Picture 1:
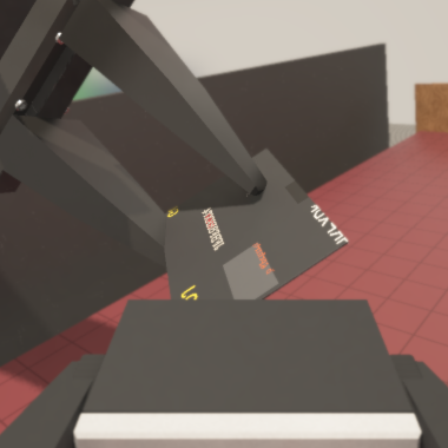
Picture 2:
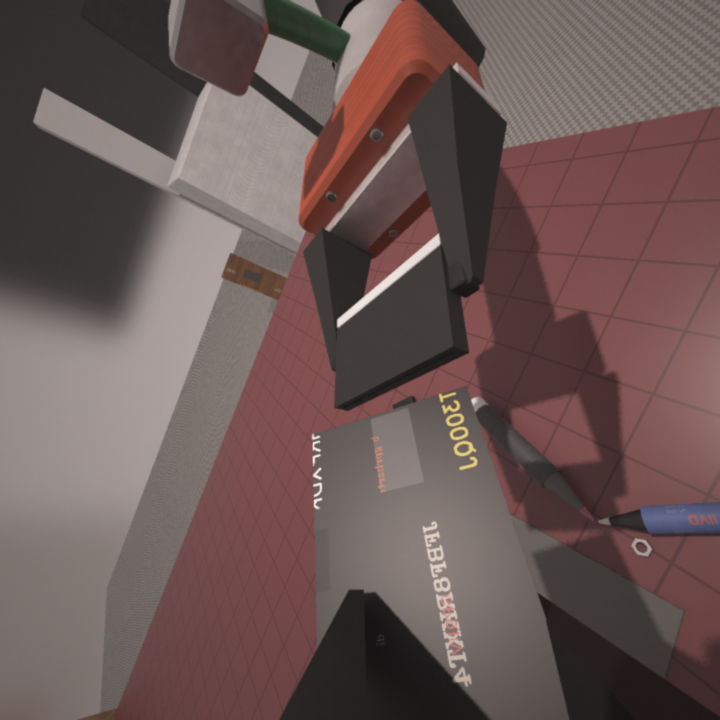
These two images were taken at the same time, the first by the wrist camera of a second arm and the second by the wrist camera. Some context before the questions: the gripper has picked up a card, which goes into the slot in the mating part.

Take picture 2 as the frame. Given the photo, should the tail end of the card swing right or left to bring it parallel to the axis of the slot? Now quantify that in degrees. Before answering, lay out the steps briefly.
Tip at (385, 411)
50 mm back along its center line: (415, 593)
If it were straight, that would be at (390, 594)
The difference has a component of 24.4 px right
At about 3.99 px/mm, that's 24.4 / 3.99 = 6.1 mm
Its tail end leans asin(6.1 / 50) = 7° that way, so its tip points left
Answer: left, 7 deg
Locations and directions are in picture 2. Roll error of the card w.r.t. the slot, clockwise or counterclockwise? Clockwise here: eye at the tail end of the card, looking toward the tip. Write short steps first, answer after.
Across its tip, its midline runs from (316, 433) to (462, 387)
Matched to the slot, that would run from (343, 444) to (440, 369)
So it's rolled about 31° clockwise
Answer: clockwise
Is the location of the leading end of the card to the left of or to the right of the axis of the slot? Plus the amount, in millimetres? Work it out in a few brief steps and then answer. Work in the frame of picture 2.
Tip at (385, 411), slot at (390, 385)
Gap along the axis ≈ 7.6 mm
Pushed straight in, it lands at (384, 390)
Its miss has a component of 5.5 px left
Scale that way ≈ 3.03 px/mm
Offset = 5.5 / 3.03 = 1.8 mm
Answer: left, 1.8 mm
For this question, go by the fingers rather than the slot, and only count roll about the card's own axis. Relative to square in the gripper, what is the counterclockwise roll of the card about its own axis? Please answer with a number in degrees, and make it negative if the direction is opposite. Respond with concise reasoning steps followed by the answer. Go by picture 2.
Across its tip, its midline runs from (316, 433) to (462, 387)
Square in the fingers, that would run from (306, 419) to (461, 405)
So it's rolled about 25° counterclockwise
Answer: 25
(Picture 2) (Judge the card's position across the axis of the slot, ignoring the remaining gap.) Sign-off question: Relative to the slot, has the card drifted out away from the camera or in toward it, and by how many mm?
Out away from the camera, 4.3 mm
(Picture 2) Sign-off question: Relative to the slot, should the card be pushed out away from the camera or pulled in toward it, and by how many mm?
In toward the camera, 4.3 mm
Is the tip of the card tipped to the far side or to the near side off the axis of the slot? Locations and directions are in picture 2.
far side
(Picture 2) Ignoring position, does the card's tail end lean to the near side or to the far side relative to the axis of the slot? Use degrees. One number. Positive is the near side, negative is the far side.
11
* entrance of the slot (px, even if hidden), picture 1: (247, 310)
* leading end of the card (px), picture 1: (264, 298)
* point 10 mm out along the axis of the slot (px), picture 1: (247, 288)
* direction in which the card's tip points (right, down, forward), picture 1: [0.22, 0.25, -0.94]
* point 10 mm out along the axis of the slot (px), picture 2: (391, 414)
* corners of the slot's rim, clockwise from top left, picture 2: (344, 406), (450, 353), (453, 355), (347, 407)
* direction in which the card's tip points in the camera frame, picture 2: [-0.11, -0.78, 0.61]
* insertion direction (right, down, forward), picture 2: [0.00, -0.89, 0.45]
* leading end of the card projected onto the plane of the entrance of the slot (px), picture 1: (265, 315)
